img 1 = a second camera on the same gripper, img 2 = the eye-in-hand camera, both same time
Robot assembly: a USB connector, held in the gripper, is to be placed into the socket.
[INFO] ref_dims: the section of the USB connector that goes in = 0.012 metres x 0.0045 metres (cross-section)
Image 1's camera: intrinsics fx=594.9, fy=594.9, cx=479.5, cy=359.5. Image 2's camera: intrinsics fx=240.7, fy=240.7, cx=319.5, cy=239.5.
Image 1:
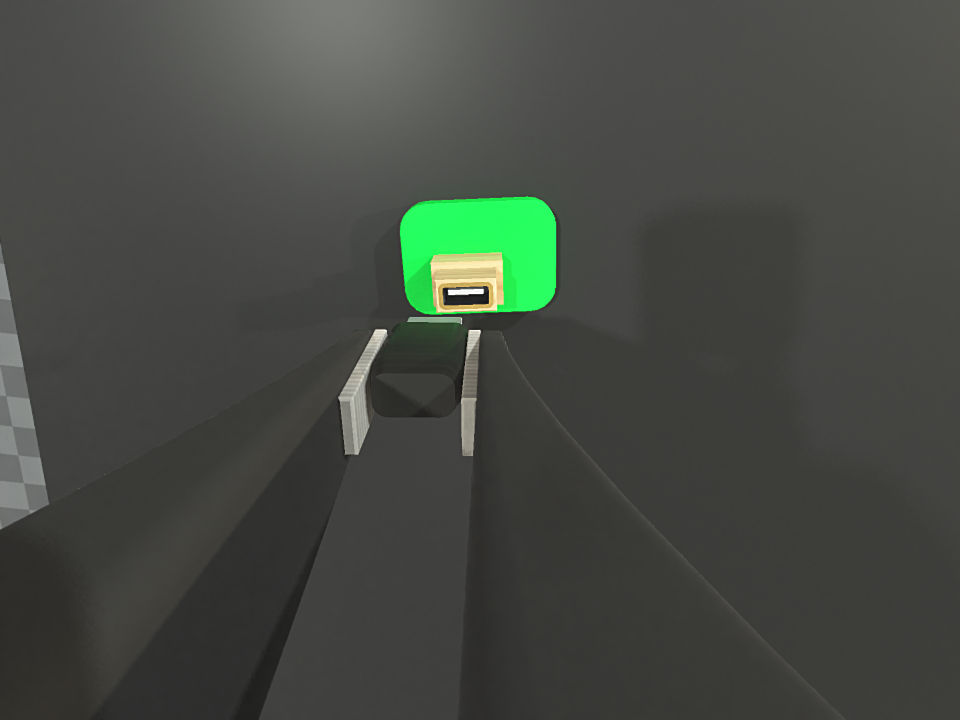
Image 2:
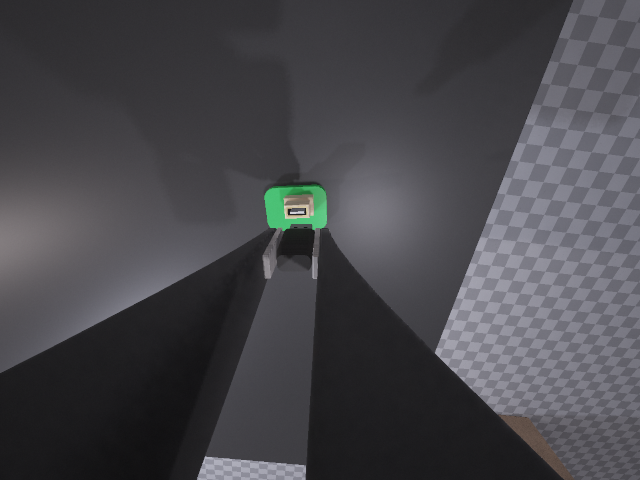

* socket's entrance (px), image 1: [465, 295]
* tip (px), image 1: [435, 326]
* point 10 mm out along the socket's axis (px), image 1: [464, 306]
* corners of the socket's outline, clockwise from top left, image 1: [442, 287], [488, 285], [489, 304], [443, 305]
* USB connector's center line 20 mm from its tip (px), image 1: [426, 355]
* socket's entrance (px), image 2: [296, 211]
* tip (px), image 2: [301, 227]
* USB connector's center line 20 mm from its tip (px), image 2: [298, 242]
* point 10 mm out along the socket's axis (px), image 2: [295, 215]
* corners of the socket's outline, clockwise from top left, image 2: [287, 208], [306, 207], [306, 215], [287, 215]
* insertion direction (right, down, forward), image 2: [0.02, -0.37, 0.93]
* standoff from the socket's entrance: 29 mm
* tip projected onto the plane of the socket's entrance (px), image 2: [305, 213]
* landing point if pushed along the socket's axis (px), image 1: [444, 291]
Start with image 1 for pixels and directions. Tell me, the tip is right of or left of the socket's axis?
left
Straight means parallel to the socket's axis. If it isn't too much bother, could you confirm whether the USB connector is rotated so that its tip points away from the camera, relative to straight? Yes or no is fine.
Yes
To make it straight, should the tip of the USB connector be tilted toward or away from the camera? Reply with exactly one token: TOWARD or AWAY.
TOWARD
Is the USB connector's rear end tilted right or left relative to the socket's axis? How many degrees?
1° left
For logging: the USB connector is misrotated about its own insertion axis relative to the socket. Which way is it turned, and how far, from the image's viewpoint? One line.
clockwise 2 degrees
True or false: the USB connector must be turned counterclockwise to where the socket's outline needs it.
True
